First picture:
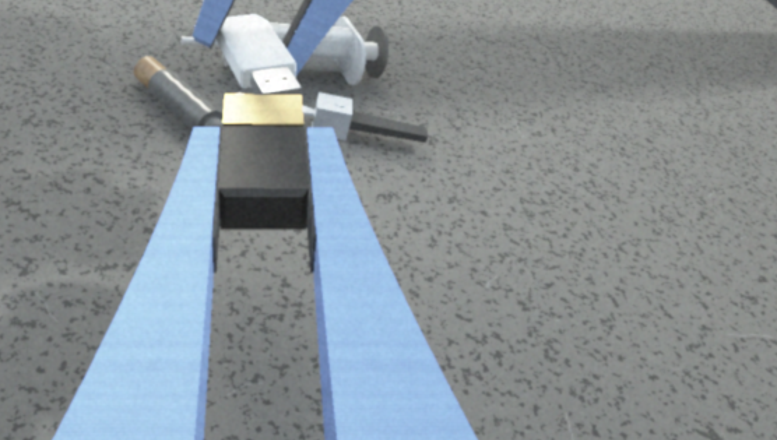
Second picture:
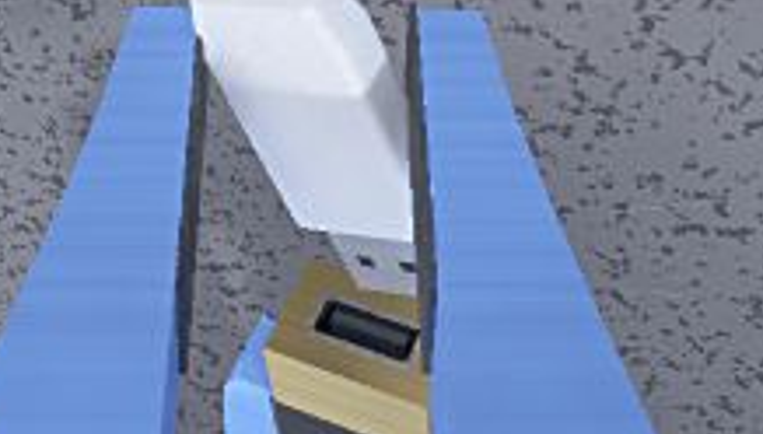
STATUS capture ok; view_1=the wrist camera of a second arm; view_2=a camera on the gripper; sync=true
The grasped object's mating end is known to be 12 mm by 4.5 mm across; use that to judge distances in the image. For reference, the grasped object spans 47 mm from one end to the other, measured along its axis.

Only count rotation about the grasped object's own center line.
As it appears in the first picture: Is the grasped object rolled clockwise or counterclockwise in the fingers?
Counterclockwise
